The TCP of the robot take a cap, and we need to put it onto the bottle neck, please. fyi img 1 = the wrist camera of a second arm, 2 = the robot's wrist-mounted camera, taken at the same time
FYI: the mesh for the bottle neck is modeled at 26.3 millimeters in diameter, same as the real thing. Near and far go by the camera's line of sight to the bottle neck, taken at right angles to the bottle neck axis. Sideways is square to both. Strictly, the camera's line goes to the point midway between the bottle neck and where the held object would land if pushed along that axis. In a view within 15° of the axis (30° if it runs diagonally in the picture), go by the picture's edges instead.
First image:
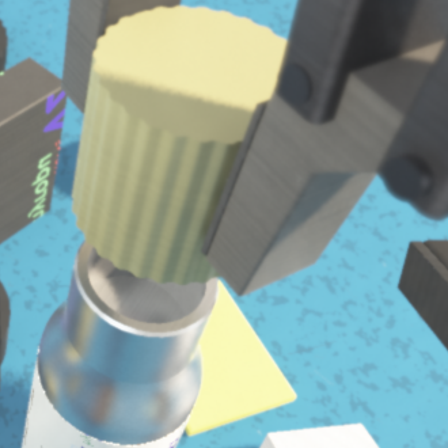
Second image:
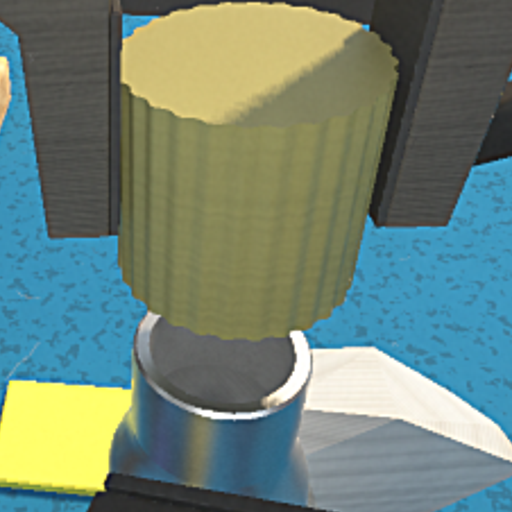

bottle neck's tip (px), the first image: (146, 272)
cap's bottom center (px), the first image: (164, 209)
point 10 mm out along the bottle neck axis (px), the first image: (157, 238)
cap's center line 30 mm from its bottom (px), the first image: (202, 68)
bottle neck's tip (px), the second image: (221, 346)
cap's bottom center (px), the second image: (231, 258)
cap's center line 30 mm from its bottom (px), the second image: (250, 56)
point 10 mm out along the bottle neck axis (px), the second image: (227, 297)
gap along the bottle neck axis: 17.5 mm
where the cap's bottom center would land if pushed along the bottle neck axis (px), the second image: (220, 347)
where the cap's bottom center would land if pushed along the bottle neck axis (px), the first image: (145, 272)
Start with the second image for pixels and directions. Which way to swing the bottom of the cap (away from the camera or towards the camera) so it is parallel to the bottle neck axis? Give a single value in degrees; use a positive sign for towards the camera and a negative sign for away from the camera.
1
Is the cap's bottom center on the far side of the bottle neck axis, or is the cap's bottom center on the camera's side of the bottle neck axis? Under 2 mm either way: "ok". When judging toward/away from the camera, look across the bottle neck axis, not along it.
ok
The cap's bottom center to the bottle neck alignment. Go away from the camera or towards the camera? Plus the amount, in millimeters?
away, 0.2 mm
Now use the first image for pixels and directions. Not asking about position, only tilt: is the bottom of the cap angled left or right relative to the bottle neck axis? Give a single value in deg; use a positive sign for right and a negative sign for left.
1
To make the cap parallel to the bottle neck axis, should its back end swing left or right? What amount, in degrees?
right, 1°
